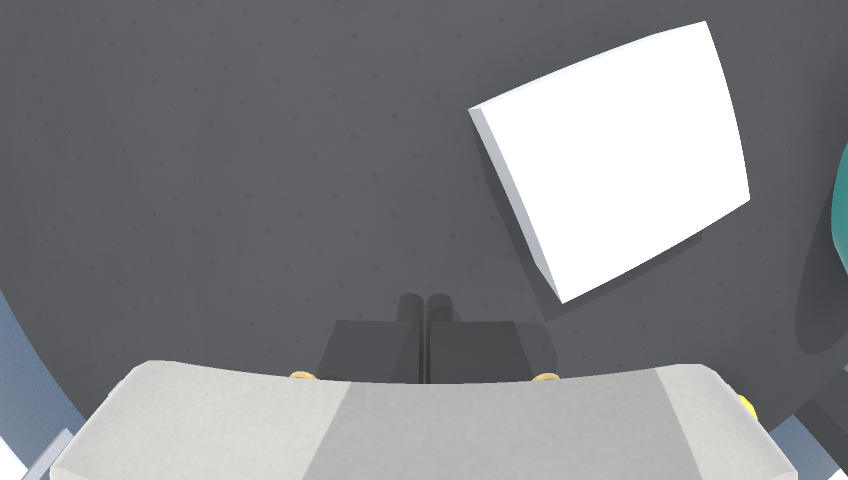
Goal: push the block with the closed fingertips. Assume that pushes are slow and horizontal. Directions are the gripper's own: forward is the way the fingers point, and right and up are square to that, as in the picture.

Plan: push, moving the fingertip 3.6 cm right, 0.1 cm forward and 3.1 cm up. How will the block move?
It slides along with almost no turn.

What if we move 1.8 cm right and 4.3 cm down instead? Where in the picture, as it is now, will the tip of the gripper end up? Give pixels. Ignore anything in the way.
(480, 425)
